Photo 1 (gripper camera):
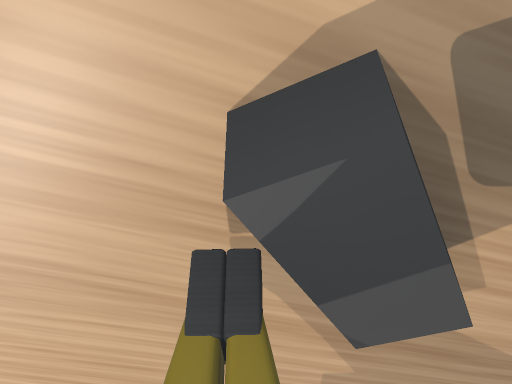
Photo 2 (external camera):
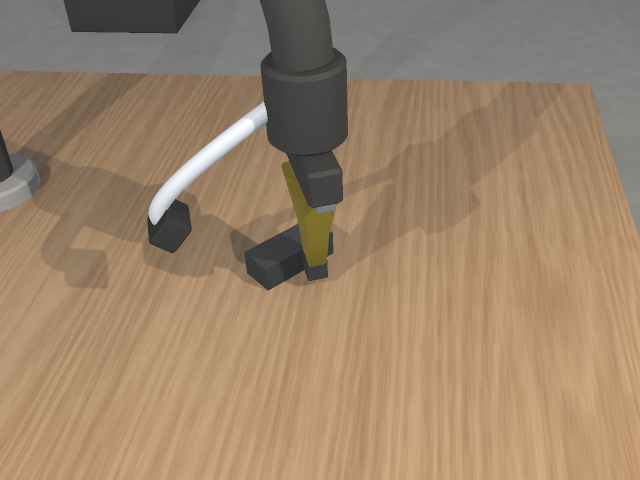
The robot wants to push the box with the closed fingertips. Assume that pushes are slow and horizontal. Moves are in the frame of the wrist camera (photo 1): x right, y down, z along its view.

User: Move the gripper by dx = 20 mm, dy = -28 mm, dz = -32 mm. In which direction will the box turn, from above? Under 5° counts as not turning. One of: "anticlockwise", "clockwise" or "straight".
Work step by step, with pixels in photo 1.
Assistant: The push goes from (228, 266) to (317, 151).
In photo 1, it goes mostly up.
The center of mass is at (364, 231).
The push's line passes left of the center of mass.
Pushing up, left of the center of mass, turns it clockwise.
Answer: clockwise

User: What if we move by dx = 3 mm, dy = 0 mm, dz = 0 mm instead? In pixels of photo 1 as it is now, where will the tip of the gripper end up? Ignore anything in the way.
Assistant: (240, 266)
